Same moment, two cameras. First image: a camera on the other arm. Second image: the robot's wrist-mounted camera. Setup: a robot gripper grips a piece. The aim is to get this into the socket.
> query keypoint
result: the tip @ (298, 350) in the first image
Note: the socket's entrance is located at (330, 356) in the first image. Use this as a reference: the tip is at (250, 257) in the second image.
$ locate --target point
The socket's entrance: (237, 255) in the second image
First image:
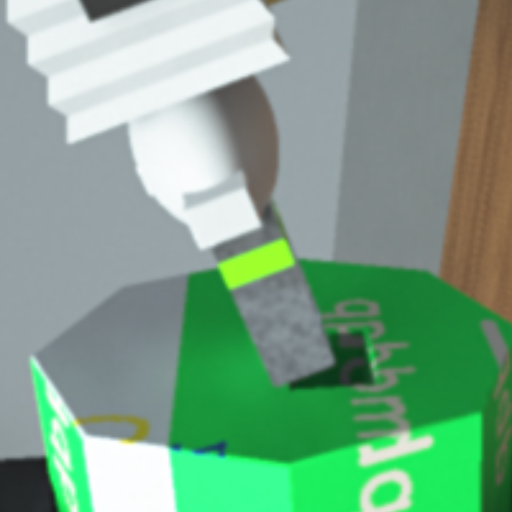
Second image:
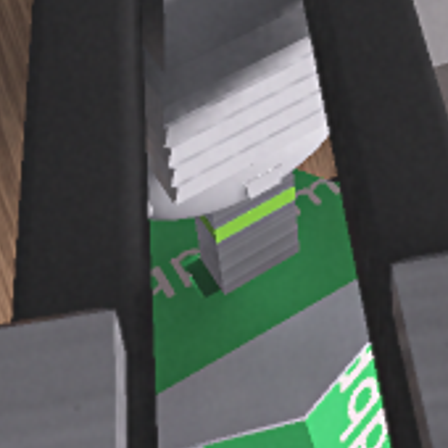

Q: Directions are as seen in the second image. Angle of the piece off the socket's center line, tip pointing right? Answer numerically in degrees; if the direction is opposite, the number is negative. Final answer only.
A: -7
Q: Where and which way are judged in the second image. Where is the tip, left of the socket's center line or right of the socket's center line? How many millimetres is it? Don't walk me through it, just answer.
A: right, 1.4 mm
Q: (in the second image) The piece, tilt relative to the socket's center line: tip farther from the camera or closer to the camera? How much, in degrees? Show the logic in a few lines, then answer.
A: If it were straight, the piece would be seen about 51° from end-on
It's seen about 35° from end-on
Its rear end leans 51 - 35 = 16° closer to the camera, so its tip points farther from the camera
Final answer: farther, 16°
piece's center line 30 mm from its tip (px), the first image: (160, 30)
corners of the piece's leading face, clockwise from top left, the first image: (265, 337), (319, 316), (334, 364), (276, 387)
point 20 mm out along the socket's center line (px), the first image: (321, 139)
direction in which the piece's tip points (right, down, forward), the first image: [0.30, 0.80, 0.52]
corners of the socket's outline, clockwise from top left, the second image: (184, 263), (268, 217), (291, 247), (204, 296)
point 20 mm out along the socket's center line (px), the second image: (192, 122)
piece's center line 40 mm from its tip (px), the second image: (222, 18)
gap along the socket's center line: 1.2 mm
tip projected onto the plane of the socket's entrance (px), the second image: (253, 264)
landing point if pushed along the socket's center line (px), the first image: (299, 362)
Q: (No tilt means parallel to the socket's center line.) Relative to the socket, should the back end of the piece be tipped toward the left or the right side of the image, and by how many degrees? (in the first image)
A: Toward the right side, 18 degrees
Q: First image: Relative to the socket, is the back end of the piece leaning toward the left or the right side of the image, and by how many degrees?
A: Toward the left side, 18 degrees
